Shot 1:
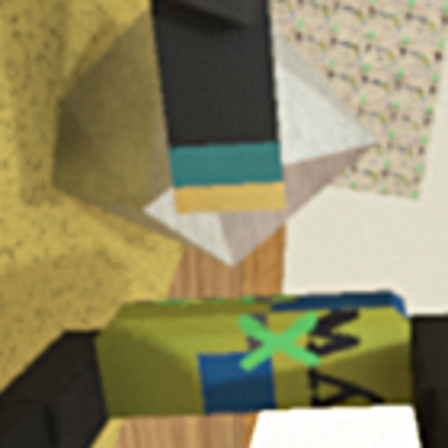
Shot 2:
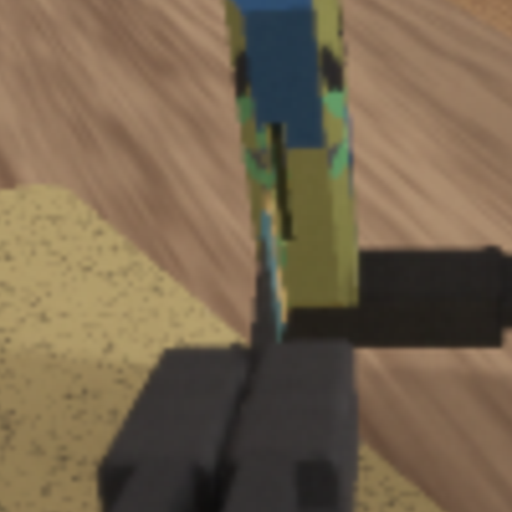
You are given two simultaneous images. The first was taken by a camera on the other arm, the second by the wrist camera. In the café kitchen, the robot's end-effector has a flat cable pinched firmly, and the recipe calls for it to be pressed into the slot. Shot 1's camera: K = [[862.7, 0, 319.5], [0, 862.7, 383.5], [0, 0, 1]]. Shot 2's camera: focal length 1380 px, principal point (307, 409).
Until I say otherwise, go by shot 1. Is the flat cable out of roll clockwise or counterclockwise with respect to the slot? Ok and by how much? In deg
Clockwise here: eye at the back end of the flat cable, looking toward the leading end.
0°
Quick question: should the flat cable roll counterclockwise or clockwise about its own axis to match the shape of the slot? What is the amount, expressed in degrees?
0°
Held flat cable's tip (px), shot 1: (230, 210)
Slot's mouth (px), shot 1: (240, 301)
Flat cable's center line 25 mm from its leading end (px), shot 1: (213, 38)
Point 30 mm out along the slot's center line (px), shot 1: (220, 109)
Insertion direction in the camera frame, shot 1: [0.06, 0.91, 0.41]
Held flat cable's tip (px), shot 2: (275, 250)
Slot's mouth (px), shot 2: (280, 185)
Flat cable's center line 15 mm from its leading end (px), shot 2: (268, 324)
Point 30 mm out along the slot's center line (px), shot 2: (268, 325)
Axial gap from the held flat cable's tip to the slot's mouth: 14.8 mm
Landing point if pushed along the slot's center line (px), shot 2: (280, 185)
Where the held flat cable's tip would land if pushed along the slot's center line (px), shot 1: (240, 301)
